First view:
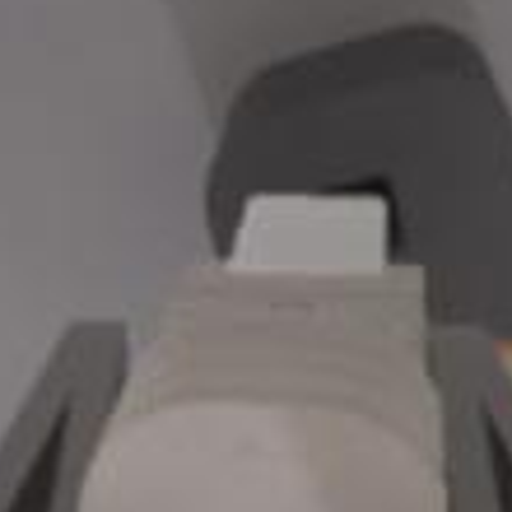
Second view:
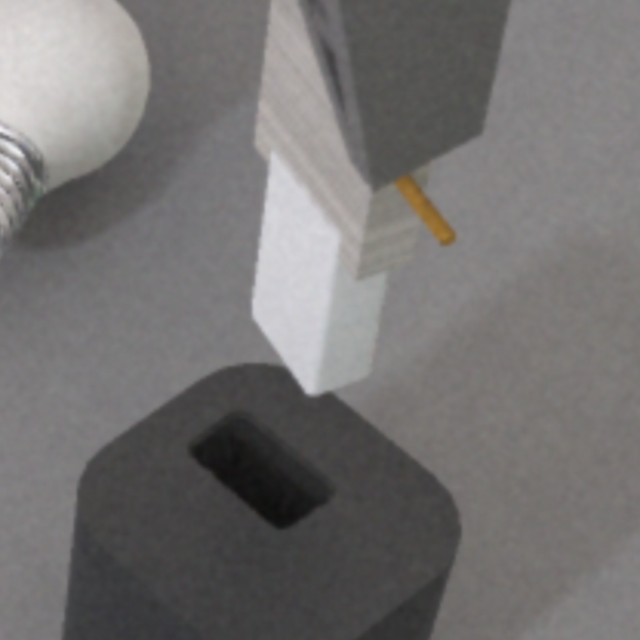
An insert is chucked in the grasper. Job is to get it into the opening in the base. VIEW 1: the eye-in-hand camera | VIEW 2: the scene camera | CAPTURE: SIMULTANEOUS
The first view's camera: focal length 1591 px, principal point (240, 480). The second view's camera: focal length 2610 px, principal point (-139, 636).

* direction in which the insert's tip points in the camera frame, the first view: [0.09, -0.42, 0.90]
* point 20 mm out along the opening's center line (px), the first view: (331, 283)
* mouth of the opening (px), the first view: (333, 227)
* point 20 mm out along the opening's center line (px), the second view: (285, 343)

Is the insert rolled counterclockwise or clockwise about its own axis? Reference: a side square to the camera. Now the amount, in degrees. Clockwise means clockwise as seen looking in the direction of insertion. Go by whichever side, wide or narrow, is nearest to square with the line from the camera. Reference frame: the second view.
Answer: 35.1 deg counterclockwise
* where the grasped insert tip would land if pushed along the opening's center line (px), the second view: (288, 446)

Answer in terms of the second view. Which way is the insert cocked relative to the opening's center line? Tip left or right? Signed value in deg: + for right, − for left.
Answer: 1.9

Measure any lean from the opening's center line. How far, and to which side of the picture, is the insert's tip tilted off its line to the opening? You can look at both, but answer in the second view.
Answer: 1.9° to the right
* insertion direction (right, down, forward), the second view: [0.01, 0.57, 0.82]
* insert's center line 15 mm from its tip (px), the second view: (325, 239)

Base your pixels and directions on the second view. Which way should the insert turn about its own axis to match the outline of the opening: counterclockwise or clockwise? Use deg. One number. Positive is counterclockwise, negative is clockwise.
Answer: 17.2

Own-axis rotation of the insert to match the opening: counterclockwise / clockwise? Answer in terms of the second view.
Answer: counterclockwise

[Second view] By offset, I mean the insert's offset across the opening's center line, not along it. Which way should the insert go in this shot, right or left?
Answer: It should go left.
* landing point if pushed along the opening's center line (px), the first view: (319, 189)
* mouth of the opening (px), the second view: (261, 469)

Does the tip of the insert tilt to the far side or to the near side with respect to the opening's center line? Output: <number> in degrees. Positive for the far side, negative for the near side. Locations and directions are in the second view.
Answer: -1.0

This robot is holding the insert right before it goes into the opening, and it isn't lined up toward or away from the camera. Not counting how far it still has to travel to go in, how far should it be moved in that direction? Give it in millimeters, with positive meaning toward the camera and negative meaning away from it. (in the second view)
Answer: +3.7 mm

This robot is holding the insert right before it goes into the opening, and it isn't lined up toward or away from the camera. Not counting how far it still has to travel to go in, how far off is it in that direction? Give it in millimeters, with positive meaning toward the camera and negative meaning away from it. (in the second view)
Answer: -3.7 mm
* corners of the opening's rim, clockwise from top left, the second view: (186, 448), (241, 410), (336, 489), (282, 530)
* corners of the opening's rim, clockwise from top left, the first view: (259, 209), (387, 173), (406, 245), (280, 279)
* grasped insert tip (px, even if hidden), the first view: (316, 230)
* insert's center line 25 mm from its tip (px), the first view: (301, 315)
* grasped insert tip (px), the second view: (309, 345)

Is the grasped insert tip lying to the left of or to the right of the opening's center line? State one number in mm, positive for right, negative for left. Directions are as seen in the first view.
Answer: -1.6

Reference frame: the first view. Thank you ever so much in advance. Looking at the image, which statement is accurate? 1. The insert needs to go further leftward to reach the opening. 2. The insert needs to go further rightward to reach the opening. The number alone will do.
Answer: 2
